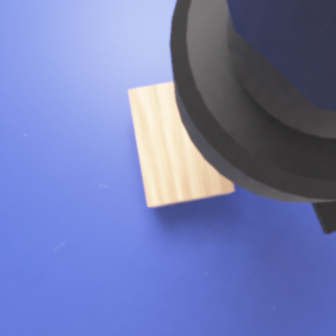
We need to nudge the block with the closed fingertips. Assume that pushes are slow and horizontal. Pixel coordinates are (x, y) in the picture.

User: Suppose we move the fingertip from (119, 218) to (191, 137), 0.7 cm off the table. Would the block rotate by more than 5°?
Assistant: Yes.
